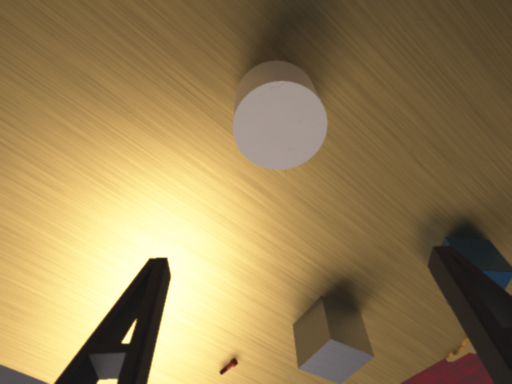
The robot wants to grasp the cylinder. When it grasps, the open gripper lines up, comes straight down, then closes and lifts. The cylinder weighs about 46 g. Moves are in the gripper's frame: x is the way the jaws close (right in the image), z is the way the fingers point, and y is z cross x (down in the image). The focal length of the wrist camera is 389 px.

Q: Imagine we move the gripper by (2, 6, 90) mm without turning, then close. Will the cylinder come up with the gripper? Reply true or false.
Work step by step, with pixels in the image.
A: Open fingertips: (209, 136) and (350, 130)
Their height above the table: 39 mm
Way in: clear.
Between the pads: nothing. They close 4 mm short of it.
Answer: false
